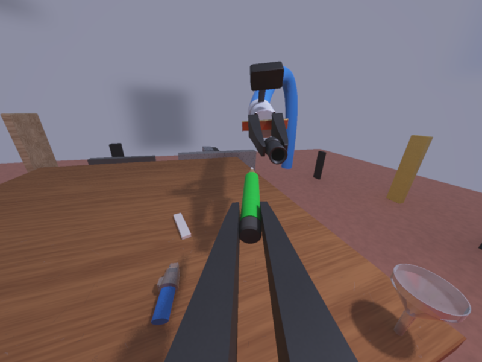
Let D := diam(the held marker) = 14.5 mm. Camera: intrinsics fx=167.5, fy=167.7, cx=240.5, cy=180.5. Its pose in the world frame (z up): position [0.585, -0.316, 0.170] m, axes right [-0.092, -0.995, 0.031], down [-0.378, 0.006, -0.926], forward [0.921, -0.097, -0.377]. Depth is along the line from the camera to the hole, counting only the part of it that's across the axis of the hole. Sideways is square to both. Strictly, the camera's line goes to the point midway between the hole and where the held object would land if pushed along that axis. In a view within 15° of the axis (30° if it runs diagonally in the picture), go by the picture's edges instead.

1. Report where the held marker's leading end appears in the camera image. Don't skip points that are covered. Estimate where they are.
[252, 167]
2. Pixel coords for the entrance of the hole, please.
[278, 155]
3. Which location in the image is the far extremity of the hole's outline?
[280, 161]
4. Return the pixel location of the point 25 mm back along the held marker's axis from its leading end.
[251, 176]
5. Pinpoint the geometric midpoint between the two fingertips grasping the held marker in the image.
[249, 210]
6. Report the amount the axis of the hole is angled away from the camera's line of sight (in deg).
19.5
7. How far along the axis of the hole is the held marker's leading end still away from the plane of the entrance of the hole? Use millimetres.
Hard to tell at this size: probably 0 to 15 mm. A closer look would help.
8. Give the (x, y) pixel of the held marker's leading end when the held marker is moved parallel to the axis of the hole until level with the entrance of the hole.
[251, 167]
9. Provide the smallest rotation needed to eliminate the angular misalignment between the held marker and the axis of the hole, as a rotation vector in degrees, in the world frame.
[0, 2, 3]
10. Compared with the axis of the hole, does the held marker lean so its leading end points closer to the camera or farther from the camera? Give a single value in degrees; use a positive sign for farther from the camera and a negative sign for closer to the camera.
-0.5
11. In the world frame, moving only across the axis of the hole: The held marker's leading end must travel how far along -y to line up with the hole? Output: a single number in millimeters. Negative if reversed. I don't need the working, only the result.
30
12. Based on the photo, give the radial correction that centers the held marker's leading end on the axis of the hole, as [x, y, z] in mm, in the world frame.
[-3.8, -29.7, 15.9]
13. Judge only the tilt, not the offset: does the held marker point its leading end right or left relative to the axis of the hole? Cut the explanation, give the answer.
right
